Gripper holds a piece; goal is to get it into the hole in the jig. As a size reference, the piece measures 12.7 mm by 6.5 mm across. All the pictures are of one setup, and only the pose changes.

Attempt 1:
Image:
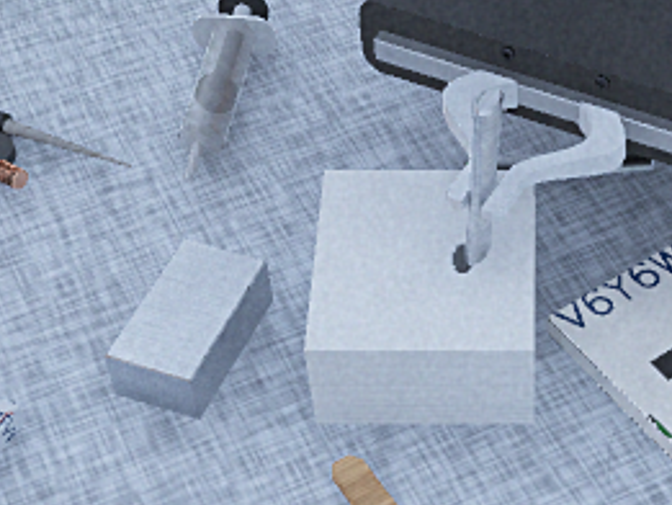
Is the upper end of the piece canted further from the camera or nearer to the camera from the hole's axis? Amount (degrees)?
2° nearer
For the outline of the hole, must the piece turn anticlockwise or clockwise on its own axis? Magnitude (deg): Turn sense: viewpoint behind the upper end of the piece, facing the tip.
27° anticlockwise
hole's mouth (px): [463, 257]
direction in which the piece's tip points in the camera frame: [-0.09, 0.62, 0.78]

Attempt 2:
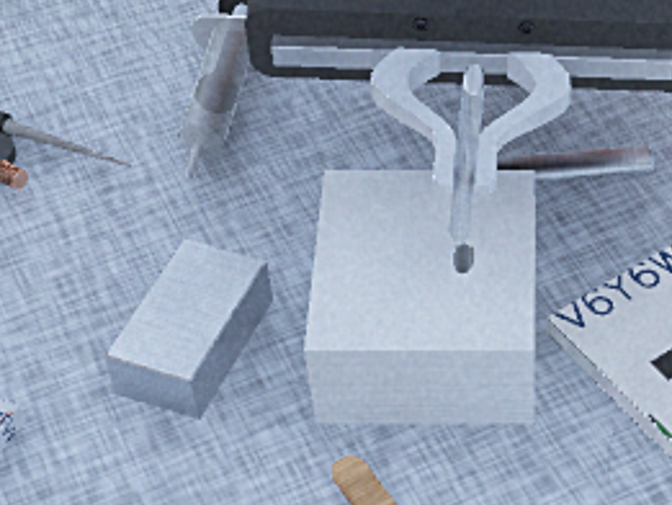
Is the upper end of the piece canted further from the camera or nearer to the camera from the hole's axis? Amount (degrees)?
4° nearer
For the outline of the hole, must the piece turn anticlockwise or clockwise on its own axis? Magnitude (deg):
2° anticlockwise
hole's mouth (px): [463, 257]
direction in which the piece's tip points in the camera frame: [-0.11, 0.59, 0.80]

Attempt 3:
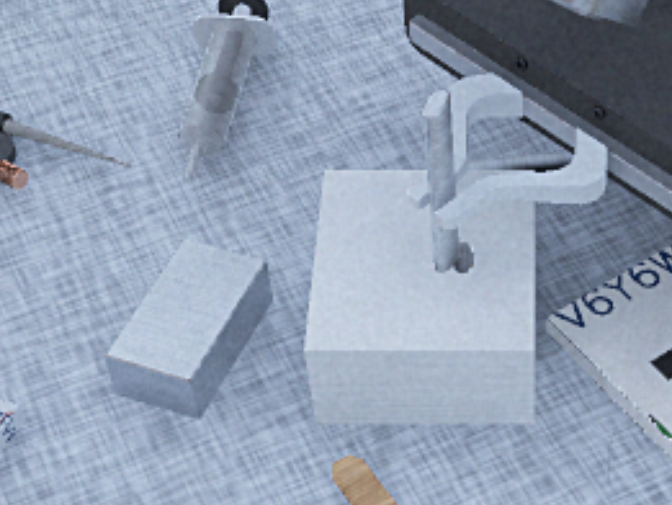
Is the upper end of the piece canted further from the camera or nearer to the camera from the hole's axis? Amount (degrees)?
0°
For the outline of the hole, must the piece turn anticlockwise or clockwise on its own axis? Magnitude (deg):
24° anticlockwise
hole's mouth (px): [463, 257]
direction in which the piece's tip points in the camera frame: [0.00, 0.65, 0.76]

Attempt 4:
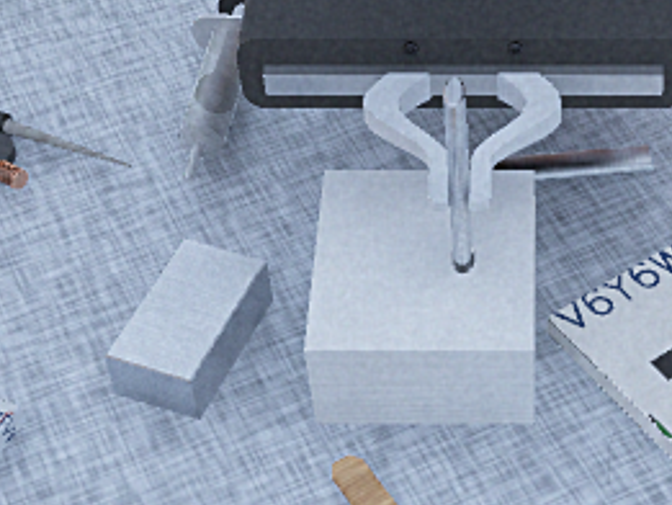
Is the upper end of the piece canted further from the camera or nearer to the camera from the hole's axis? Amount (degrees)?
0°
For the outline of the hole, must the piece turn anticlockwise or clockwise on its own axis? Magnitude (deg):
0°
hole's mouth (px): [463, 257]
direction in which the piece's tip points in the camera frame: [-0.01, 0.65, 0.76]

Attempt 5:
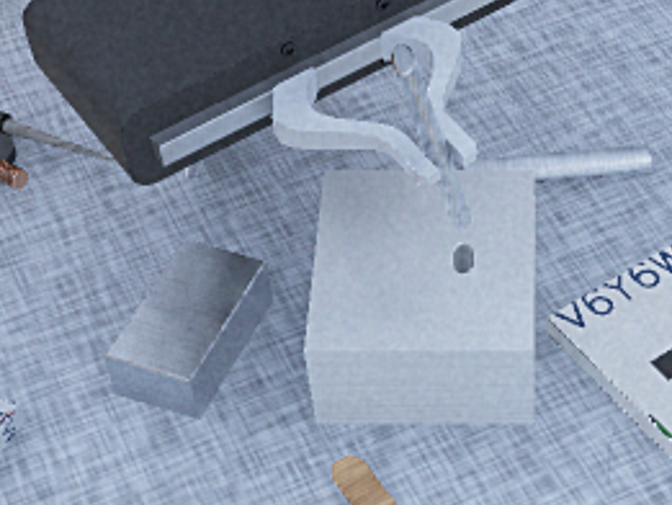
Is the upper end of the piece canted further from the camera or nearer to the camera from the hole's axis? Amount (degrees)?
3° nearer
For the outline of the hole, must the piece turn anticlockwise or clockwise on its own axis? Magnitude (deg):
12° clockwise
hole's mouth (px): [463, 257]
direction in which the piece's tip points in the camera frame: [0.18, 0.58, 0.79]

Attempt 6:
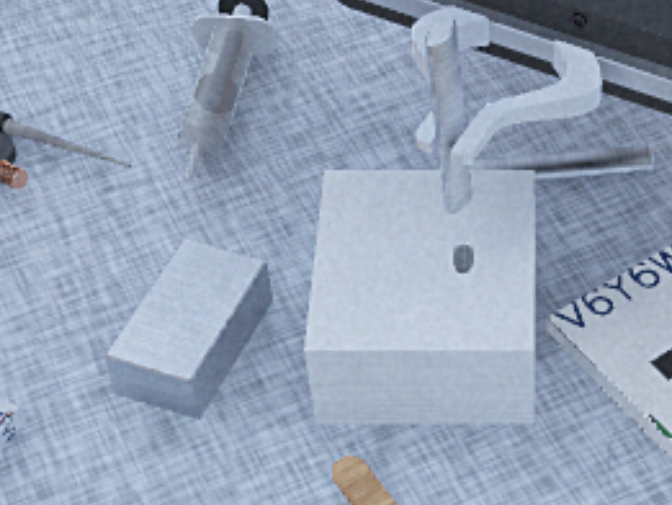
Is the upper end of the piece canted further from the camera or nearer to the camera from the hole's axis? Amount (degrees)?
0°
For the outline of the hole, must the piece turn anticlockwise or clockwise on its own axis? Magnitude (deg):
32° anticlockwise
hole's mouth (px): [463, 257]
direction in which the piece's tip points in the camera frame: [0.03, 0.65, 0.76]

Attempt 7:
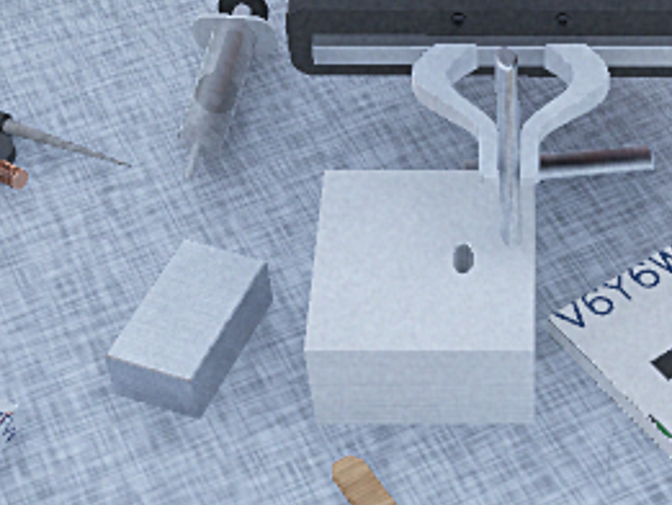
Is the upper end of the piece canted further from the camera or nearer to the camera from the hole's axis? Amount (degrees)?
8° further
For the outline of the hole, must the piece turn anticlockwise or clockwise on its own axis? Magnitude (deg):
8° clockwise
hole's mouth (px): [463, 257]
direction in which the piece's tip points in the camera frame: [0.00, 0.75, 0.66]

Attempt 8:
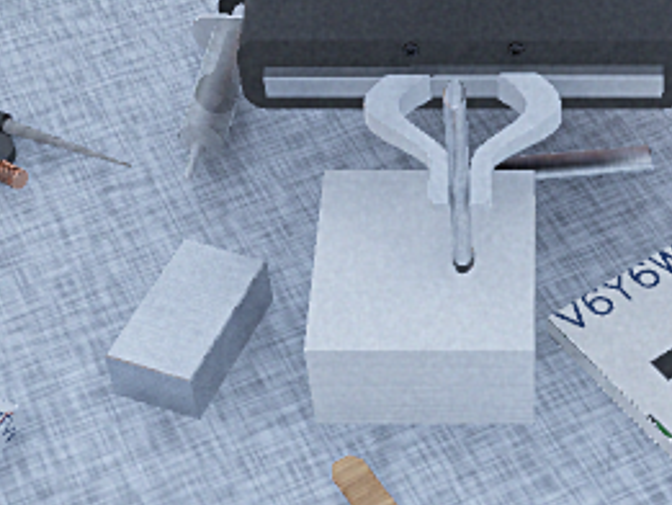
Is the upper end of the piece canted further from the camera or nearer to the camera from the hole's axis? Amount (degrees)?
0°
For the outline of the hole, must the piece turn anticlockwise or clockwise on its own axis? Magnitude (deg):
0°
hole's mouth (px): [463, 257]
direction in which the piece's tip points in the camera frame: [-0.01, 0.65, 0.76]
